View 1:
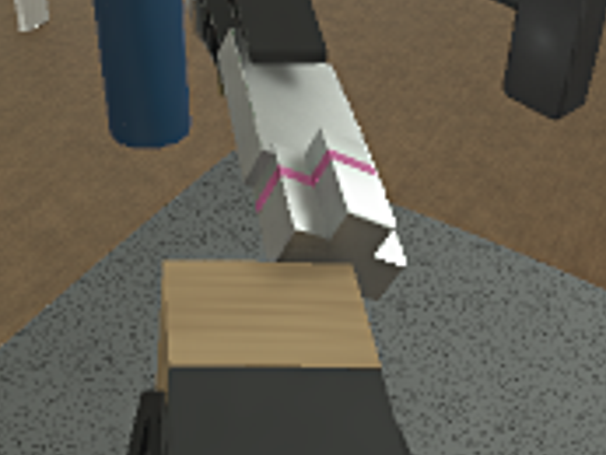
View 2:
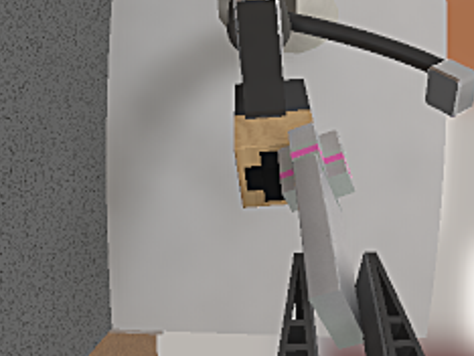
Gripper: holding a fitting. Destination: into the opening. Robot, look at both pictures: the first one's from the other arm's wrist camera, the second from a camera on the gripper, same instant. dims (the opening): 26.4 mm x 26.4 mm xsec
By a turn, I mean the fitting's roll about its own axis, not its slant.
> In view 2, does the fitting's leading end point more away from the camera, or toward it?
Away
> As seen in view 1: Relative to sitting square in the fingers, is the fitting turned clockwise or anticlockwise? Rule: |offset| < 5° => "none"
Clockwise
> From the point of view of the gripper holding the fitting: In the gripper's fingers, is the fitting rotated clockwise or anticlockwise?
Anticlockwise
